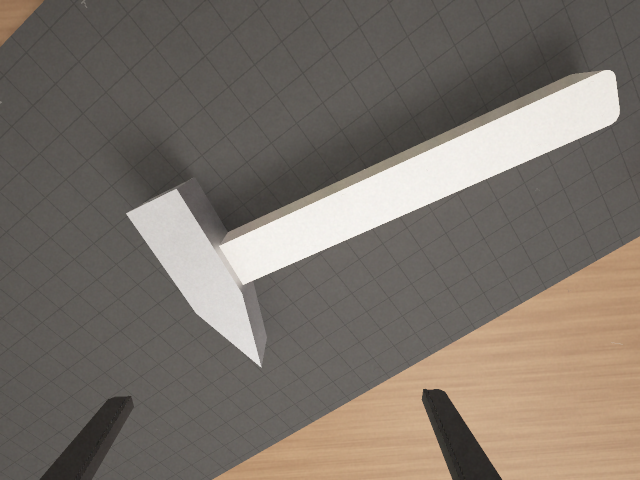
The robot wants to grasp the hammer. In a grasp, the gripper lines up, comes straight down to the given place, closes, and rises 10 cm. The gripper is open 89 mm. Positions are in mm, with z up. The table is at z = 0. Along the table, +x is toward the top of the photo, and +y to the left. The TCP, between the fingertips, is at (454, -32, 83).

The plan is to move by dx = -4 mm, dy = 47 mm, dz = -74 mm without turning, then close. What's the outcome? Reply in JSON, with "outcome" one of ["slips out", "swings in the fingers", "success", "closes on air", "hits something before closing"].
{"outcome": "success"}

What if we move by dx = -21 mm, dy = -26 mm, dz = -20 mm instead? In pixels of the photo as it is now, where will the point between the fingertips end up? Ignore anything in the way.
(352, 396)

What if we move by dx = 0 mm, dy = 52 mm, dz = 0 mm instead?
(107, 401)

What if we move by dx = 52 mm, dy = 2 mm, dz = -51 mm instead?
(279, 193)

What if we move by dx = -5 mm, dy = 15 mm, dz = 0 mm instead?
(231, 410)
